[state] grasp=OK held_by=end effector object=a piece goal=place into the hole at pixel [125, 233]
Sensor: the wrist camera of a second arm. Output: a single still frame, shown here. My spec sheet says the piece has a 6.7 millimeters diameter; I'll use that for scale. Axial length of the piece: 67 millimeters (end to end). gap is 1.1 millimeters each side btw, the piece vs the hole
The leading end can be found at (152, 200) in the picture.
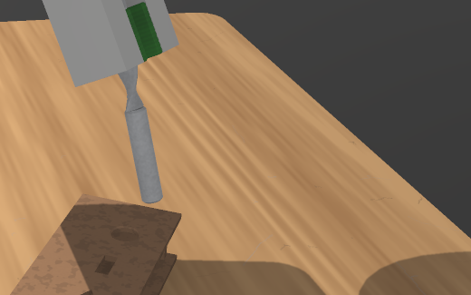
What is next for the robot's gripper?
Swing the piece's top 15° to the right and 9° toward the viewer, pivoting on its leading end. Move the piece 8.0 mm to the left and 7.3 mm away from the viewer. Then guide it straight in.

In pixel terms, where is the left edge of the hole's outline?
(111, 232)

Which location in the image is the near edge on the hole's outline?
(124, 240)

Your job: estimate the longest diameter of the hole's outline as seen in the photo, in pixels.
27

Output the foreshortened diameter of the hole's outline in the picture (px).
14

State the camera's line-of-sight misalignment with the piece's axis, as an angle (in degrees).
70

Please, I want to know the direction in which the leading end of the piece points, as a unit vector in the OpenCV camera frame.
[0.21, 0.90, 0.38]

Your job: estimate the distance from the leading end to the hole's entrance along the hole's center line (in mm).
17.3

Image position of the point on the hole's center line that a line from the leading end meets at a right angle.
(128, 187)

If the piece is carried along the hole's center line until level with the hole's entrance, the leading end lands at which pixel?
(148, 247)

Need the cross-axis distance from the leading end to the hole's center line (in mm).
10.9
